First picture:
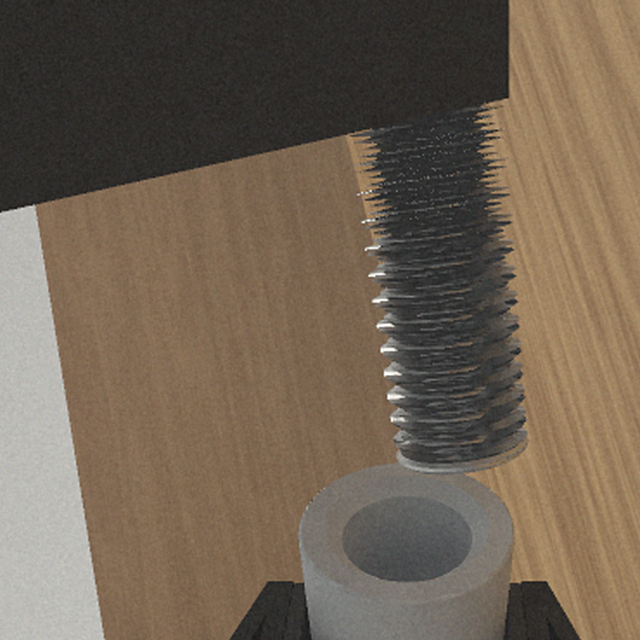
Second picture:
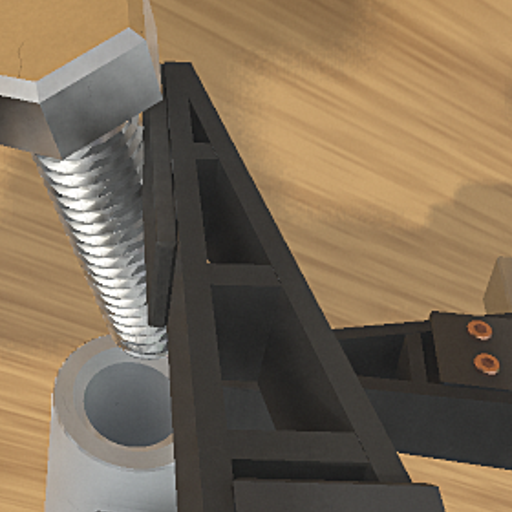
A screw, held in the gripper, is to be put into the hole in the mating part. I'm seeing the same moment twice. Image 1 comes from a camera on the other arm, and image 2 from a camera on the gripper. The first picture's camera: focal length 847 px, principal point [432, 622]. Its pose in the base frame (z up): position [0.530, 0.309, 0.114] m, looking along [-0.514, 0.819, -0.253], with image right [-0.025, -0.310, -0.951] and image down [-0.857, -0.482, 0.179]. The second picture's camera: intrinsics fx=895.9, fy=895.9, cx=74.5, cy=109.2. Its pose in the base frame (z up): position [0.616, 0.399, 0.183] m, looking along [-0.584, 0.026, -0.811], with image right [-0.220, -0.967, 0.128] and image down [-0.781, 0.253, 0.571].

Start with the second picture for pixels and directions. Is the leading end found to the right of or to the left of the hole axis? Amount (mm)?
Right, 1.5 mm
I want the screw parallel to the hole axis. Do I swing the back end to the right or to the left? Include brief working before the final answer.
Leading end at [155, 320]
50 mm back along its center line: [76, 110]
If it were straight, that would be at [195, 81]
The difference has a component of 111.5 px to the left
At about 7.42 px/mm, that's 111.5 / 7.42 = 15.0 mm
Its back end leans asin(15.0 / 50) = 17° that way, so its leading end points to the right
Final answer: Right
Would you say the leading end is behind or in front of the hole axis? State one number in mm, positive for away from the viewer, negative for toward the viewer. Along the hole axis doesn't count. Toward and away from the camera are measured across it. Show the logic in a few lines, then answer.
The second picture: leading end at [155, 320], hole at [133, 396]
The first picture: leading end at [462, 453], hole at [407, 525]
Let g be the gap along the axis, d the offset away from the second picture's camera, and s the offset to the right in the second picture
s ≈ 1.5 mm
In the second picture it looks 12.7 mm out along the axis: 0.58 g + 0.81 d - 0.01 s = 12.7
In the first picture it looks 8.4 mm out along the axis: 0.76 g - 0.02 d - 0.64 s = 8.4
Solving: g = 12.5 mm, d = 6.8 mm
Final answer: 6.8
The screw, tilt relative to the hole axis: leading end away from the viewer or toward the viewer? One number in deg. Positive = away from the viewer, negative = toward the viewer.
9
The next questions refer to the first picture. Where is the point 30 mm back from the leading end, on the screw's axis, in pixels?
[430, 165]
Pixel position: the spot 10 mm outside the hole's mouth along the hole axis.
[406, 461]
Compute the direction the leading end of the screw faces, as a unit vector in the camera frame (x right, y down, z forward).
[0.12, 0.87, 0.48]
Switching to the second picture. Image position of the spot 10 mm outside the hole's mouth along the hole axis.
[139, 359]
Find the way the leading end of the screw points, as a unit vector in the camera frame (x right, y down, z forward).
[0.27, 0.71, 0.65]
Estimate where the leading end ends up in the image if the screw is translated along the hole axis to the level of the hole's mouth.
[147, 366]
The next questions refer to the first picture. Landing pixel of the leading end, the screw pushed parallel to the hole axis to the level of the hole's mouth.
[458, 534]
